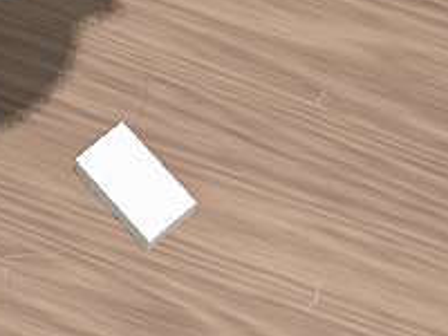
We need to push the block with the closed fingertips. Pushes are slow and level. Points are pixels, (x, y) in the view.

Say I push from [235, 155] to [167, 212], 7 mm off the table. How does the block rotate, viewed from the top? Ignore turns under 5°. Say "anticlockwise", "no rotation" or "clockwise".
clockwise
